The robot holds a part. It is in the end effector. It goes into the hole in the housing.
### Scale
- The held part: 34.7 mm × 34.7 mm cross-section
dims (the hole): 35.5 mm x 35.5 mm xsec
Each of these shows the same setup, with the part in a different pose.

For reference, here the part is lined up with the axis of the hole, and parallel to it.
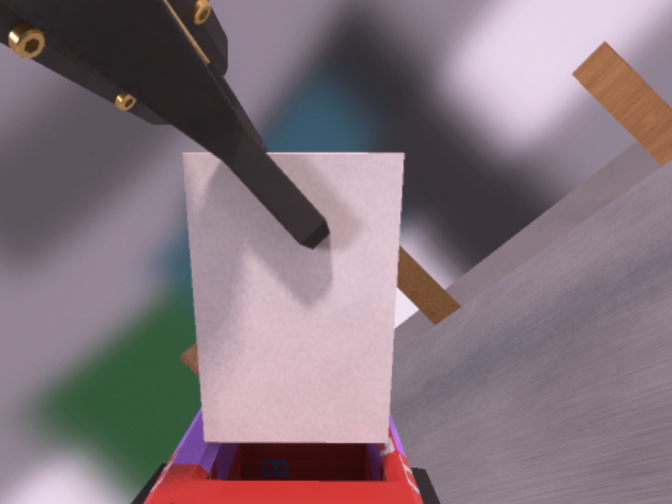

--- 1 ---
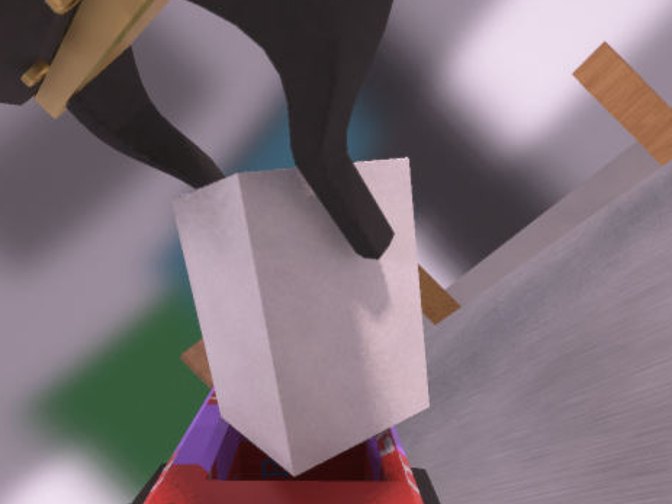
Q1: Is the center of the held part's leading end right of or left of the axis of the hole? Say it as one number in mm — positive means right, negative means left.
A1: 5

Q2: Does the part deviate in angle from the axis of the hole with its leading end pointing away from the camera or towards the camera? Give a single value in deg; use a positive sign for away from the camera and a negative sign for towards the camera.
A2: 0

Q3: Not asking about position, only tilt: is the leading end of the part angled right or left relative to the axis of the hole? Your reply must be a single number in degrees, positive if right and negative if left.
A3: 9
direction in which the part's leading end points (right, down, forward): [0.15, 0.95, 0.27]

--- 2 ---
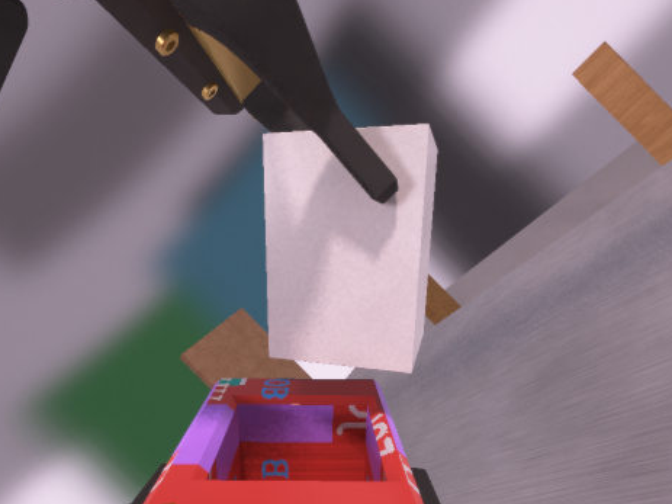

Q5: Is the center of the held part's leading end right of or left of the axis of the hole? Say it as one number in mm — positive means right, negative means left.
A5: 13

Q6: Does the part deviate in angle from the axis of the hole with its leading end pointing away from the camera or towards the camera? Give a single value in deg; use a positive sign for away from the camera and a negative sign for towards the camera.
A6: 0

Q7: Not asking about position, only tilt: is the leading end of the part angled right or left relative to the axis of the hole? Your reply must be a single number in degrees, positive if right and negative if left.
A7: 0
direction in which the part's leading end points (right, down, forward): [0.00, 0.96, 0.28]

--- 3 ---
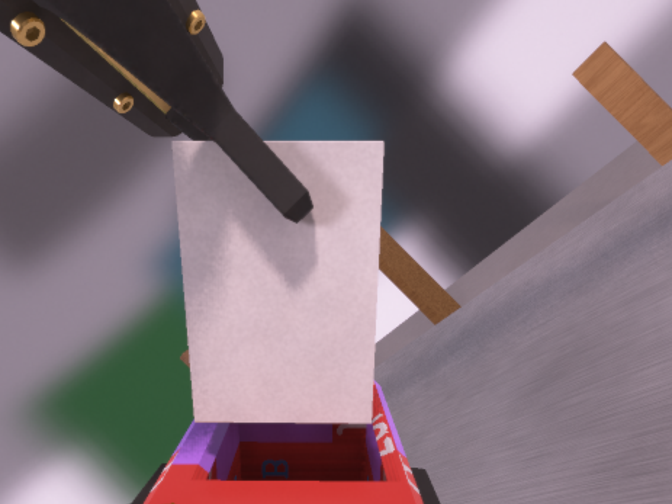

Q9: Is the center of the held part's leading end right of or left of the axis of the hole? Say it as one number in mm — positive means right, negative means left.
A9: -2

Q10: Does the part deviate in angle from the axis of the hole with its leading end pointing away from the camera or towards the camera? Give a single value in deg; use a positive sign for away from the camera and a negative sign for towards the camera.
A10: 0

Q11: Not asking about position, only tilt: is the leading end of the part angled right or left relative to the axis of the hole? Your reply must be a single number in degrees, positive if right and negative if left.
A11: 0
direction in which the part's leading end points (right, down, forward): [0.00, 0.96, 0.28]

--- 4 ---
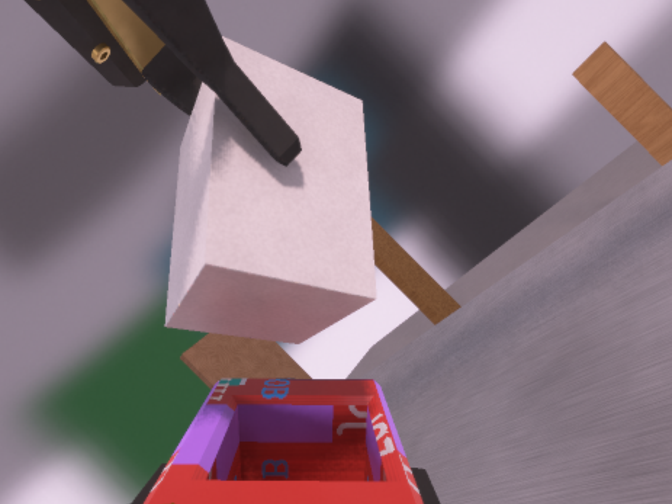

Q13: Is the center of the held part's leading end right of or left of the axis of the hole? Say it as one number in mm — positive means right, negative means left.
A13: -8

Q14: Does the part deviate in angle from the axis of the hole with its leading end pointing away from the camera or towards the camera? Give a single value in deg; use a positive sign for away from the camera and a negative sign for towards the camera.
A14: -34
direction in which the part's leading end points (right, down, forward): [0.02, 0.95, -0.30]

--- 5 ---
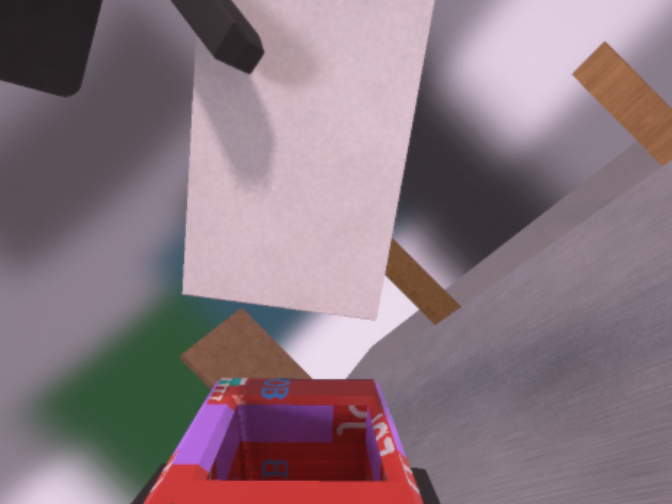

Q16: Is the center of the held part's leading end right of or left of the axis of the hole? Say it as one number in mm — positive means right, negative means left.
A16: -3

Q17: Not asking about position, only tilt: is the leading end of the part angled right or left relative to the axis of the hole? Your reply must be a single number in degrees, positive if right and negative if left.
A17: -8
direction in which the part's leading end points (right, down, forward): [-0.14, 0.95, 0.27]

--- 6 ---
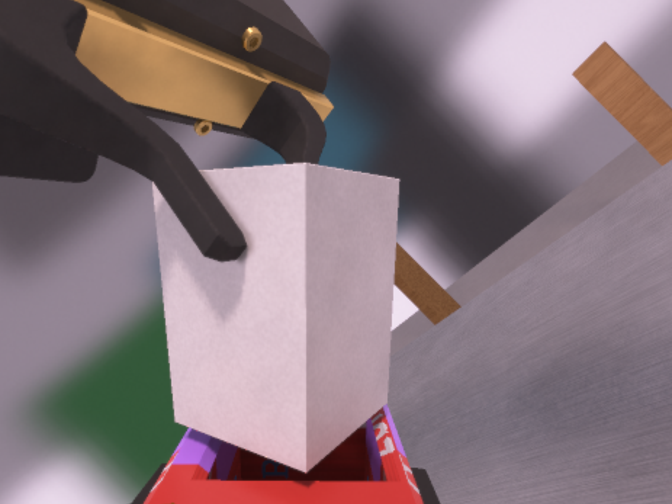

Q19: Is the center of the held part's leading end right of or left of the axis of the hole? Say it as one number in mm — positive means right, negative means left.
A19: -3

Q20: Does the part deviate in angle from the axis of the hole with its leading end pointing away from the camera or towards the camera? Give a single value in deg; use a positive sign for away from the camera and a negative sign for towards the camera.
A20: 0

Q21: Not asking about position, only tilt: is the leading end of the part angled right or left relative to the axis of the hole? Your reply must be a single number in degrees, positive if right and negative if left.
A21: 0
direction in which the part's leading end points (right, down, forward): [0.00, 0.96, 0.28]
